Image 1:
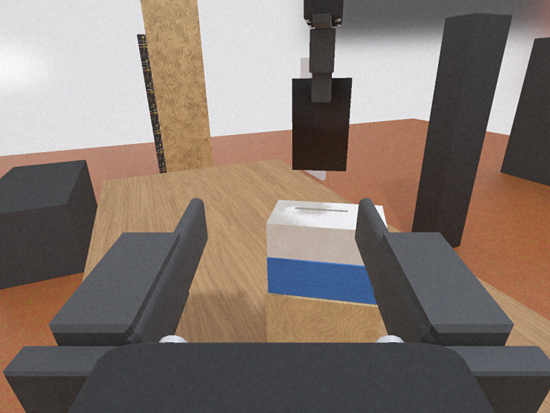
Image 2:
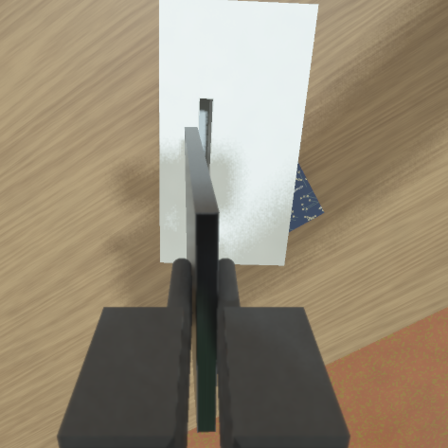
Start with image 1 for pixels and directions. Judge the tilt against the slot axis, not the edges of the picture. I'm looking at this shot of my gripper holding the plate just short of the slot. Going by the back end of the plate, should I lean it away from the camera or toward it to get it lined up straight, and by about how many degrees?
Away from the camera, 2°
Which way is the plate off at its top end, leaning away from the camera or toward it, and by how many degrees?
Toward the camera, 2°
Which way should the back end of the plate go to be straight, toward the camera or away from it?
Away from the camera, by 2°.
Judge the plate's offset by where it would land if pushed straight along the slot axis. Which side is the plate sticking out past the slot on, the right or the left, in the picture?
left
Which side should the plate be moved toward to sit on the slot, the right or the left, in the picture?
right
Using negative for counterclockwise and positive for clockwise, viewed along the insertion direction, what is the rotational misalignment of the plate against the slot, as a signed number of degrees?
-2°
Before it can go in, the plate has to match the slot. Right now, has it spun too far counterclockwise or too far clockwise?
counterclockwise
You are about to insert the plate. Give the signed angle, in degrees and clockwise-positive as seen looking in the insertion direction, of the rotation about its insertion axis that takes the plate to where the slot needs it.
+2°
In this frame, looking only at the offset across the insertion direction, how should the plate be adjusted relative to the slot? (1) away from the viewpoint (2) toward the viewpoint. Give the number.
2
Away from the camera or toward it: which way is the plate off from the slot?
away
